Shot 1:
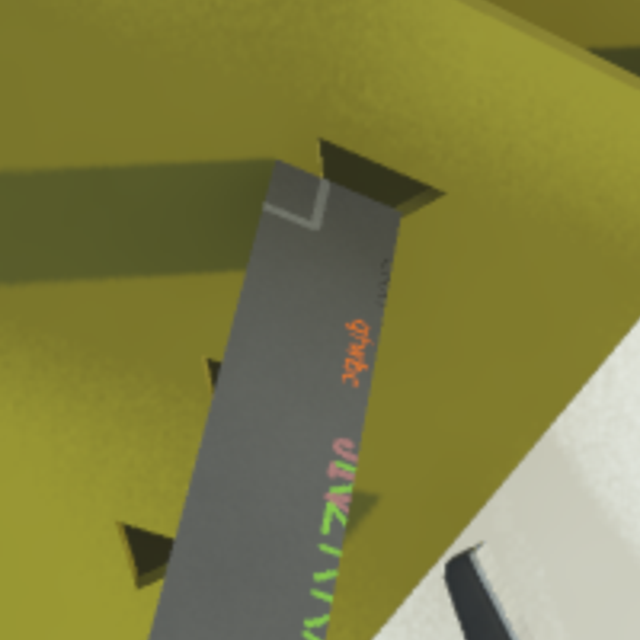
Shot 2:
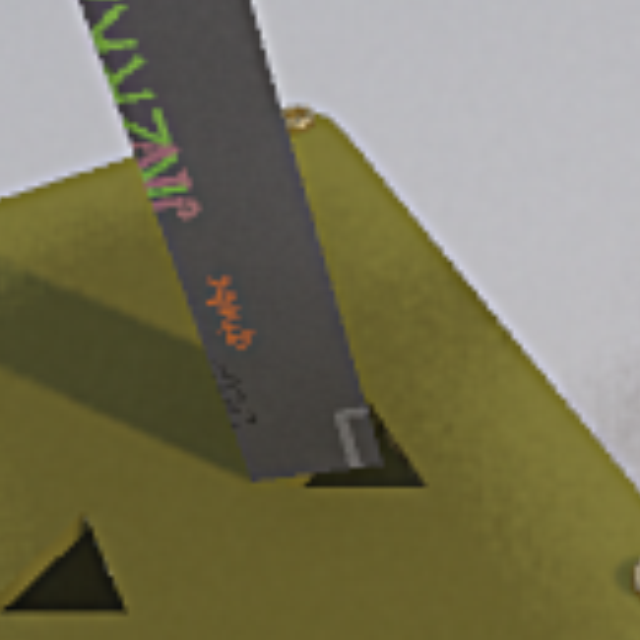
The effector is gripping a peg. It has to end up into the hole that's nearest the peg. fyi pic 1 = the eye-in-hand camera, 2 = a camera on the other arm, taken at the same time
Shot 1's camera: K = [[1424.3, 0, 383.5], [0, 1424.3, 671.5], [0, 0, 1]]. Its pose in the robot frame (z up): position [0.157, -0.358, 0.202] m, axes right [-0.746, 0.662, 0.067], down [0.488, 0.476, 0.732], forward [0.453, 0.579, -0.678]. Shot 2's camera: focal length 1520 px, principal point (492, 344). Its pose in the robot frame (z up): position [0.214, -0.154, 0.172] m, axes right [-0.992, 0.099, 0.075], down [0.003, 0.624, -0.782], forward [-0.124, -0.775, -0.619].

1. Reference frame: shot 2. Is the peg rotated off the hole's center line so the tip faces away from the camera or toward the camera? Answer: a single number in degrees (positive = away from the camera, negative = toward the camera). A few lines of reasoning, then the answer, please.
If it were straight, the peg would be seen about 45° from end-on
It's seen about 50° from end-on
Its tail end leans 50 - 45 = 5° away from the camera, so its tip points toward the camera
Answer: -5
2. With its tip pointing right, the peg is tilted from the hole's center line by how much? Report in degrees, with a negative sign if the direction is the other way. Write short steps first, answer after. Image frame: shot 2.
Tip at (319, 447)
50 mm back along its center line: (204, 84)
If it were straight, that would be at (253, 95)
The difference has a component of 46.9 px left
At about 10.15 px/mm, that's 46.9 / 10.15 = 4.6 mm
Its tail end leans asin(4.6 / 50) = 5° that way, so its tip points right
Answer: 5
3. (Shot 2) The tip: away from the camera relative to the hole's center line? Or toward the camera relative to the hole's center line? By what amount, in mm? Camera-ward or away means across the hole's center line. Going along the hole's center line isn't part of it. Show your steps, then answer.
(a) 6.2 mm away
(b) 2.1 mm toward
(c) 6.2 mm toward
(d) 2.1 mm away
Shot 2: tip at (319, 447), hole at (359, 456)
Shot 1: tip at (326, 214), hole at (364, 197)
Let g be the gap along the axis, d the offset away from shot 2's camera, and s the offset to the right in shot 2
s ≈ -4.5 mm
In shot 2 it looks 2.0 mm out along the axis: 0.7 g + 0.72 d + 0.01 s = 2.0
In shot 1 it looks 2.0 mm out along the axis: 0.59 g - 0.54 d - 0.6 s = 2.0
Solving: g = 0.7 mm, d = 2.1 mm
Answer: d
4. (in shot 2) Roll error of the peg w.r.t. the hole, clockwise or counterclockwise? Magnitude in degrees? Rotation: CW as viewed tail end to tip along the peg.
counterclockwise, 4 deg
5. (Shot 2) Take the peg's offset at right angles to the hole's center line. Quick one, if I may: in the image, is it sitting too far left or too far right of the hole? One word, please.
left
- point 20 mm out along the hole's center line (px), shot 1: (363, 311)
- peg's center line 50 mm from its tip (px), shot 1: (253, 535)
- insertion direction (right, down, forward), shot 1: [0.00, -0.82, 0.58]
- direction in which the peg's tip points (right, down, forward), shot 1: [0.12, -0.82, 0.56]
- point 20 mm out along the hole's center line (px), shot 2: (339, 333)
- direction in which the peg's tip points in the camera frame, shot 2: [0.16, 0.77, 0.62]
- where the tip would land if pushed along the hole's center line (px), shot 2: (320, 451)
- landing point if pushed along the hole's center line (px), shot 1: (326, 210)
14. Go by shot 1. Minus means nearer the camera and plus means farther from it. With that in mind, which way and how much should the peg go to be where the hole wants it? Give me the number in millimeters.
-2.0 mm
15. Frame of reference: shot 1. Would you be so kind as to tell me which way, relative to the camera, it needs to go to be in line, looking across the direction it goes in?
Toward the camera
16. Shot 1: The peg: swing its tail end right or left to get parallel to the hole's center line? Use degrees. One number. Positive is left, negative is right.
-7
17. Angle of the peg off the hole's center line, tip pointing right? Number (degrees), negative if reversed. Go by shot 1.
7
